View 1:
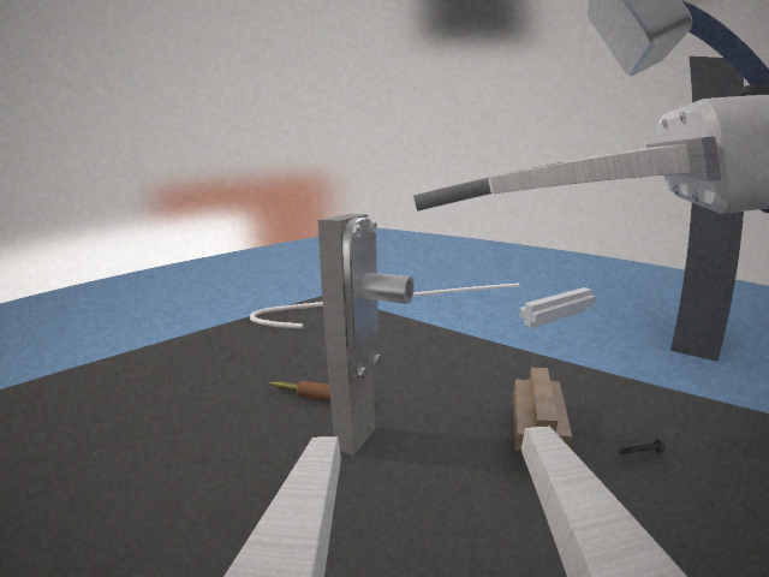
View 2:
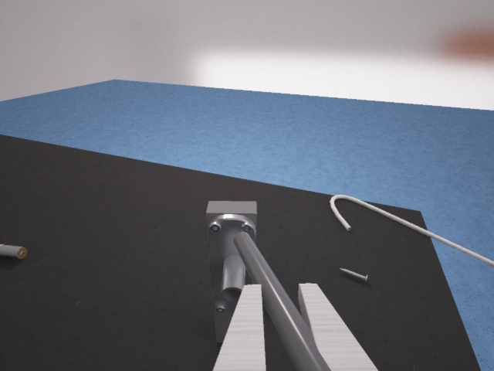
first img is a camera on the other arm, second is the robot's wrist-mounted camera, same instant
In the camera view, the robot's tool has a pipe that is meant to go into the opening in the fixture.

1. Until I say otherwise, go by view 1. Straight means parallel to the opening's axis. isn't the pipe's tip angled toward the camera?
yes
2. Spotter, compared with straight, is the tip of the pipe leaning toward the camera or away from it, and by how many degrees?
Toward the camera, 14°
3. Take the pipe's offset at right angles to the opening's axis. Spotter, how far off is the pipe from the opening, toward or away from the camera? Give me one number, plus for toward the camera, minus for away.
+3.0 mm
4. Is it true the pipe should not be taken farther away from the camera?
No
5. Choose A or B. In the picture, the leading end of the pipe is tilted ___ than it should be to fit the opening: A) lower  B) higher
A
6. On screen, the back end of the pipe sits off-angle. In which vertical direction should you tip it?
Down
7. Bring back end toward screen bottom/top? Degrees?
Toward screen bottom, 17°
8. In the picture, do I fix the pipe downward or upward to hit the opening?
Fix it downward in the picture.
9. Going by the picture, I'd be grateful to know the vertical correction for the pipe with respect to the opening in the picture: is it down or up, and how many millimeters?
Down, 42.9 mm
